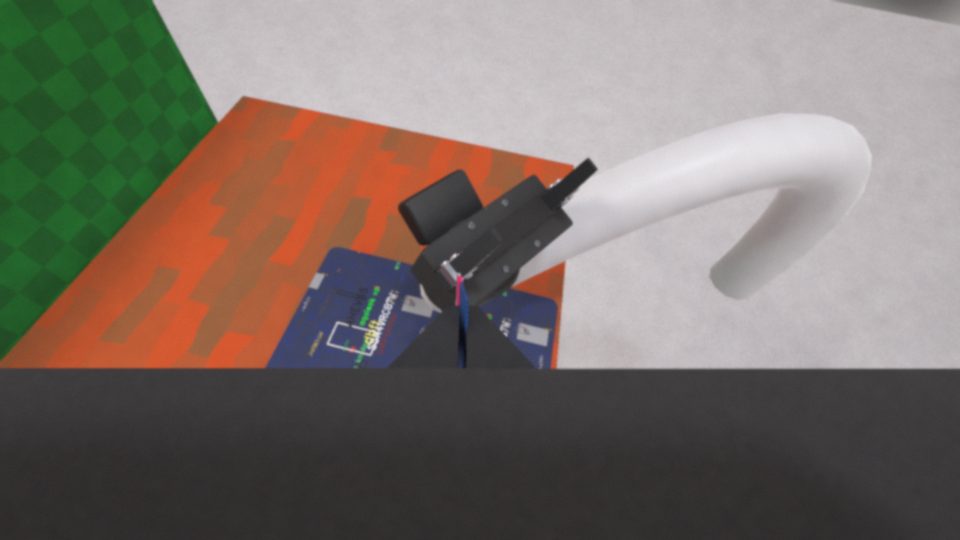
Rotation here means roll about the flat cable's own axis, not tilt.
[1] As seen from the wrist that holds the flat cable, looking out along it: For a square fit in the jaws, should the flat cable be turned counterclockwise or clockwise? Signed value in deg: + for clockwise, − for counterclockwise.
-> -2

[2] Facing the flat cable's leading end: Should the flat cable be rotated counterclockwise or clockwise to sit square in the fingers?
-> Clockwise

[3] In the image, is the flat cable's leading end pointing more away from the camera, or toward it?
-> Away

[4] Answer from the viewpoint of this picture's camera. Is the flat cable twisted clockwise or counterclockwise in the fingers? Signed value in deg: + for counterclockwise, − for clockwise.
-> -2
